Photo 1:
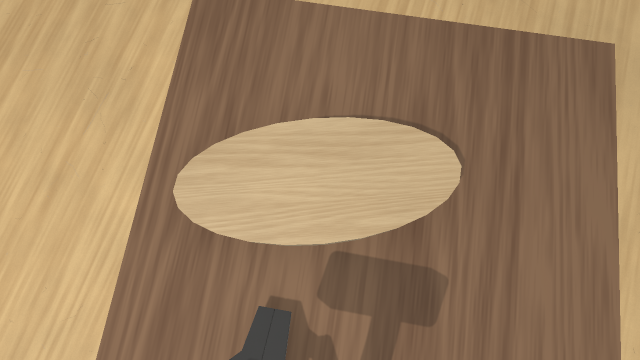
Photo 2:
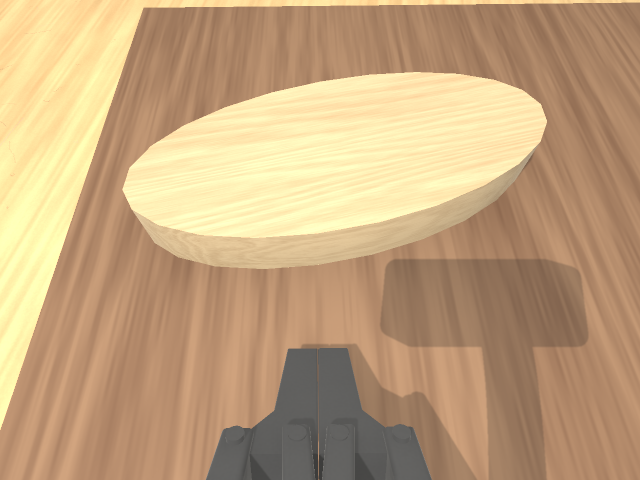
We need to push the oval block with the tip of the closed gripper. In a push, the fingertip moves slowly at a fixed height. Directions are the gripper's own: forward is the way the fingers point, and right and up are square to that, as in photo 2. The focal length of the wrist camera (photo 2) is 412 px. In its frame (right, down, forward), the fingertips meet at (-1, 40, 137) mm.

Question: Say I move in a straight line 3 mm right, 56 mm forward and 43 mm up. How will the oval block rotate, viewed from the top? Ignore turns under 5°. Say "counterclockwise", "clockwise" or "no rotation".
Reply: clockwise

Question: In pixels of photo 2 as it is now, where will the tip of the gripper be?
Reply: (324, 190)

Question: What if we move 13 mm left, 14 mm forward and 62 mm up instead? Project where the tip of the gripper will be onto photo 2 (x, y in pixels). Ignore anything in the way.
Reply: (274, 165)

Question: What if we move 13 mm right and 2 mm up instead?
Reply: (356, 354)

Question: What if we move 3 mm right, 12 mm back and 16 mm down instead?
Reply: (327, 423)
